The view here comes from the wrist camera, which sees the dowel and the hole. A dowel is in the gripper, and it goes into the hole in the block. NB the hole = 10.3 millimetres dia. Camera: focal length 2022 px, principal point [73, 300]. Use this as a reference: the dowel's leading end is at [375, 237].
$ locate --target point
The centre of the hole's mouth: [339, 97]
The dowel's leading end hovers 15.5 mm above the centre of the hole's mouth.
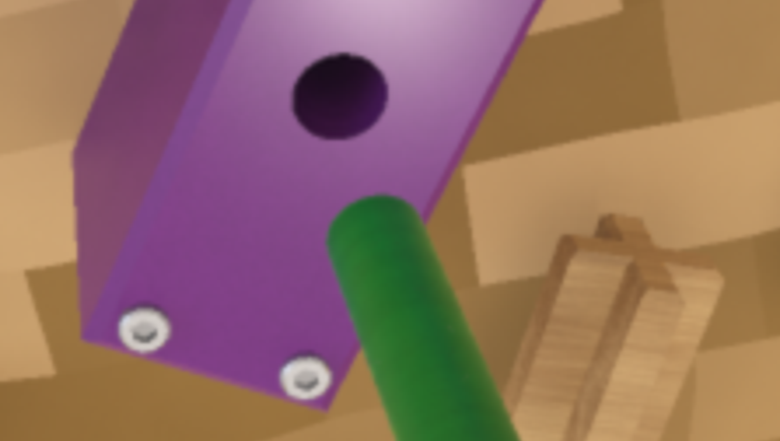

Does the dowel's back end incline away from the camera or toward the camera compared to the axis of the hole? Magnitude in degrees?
away, 1 degree

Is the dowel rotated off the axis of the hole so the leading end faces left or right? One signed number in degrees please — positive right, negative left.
-3

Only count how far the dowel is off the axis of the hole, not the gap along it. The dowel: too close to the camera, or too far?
Too far

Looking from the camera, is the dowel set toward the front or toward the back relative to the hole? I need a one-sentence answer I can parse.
It is set toward the back.

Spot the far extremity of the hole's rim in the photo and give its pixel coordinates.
[351, 138]

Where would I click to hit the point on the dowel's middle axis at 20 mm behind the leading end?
[419, 346]

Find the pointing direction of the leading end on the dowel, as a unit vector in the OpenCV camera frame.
[-0.08, -0.53, 0.84]

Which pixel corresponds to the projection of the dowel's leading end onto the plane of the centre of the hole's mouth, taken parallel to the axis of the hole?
[353, 165]

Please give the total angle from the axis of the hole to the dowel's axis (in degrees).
3 degrees
